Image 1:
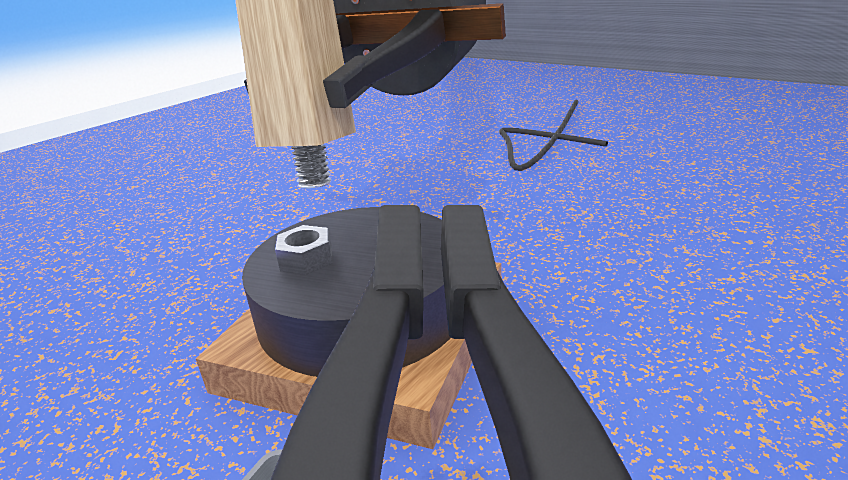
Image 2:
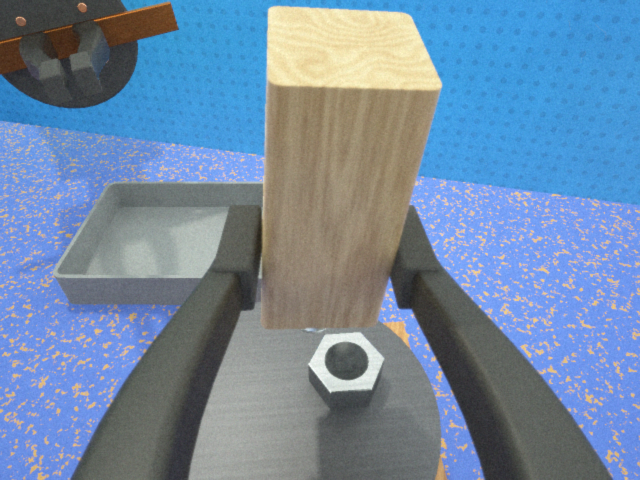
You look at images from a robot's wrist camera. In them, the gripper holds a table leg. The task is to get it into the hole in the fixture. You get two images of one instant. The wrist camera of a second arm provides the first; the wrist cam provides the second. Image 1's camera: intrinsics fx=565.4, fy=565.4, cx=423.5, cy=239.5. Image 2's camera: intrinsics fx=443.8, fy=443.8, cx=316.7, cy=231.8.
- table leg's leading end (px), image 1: (314, 184)
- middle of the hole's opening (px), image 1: (302, 237)
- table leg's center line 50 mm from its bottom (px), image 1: (297, 73)
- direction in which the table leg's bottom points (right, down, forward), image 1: [0.09, 0.94, 0.33]
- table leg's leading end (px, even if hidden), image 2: (311, 313)
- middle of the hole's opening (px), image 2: (346, 360)
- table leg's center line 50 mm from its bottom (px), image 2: (325, 216)
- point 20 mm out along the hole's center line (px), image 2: (348, 329)
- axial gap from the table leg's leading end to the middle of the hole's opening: 30.0 mm
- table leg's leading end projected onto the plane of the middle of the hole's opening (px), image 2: (312, 362)
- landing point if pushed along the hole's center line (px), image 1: (325, 240)
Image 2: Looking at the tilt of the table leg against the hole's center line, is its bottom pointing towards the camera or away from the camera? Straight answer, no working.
away
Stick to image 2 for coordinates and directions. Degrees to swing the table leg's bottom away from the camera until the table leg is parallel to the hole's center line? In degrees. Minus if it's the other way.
-8
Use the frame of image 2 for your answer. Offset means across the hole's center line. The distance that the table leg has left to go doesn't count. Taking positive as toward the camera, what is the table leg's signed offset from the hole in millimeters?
+1.4 mm
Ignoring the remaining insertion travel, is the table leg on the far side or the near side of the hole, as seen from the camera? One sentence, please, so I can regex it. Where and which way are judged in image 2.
It is on the near side.
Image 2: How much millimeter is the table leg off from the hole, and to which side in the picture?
13.1 mm to the left
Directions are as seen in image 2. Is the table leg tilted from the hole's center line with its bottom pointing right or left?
left
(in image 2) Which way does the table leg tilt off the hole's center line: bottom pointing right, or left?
left
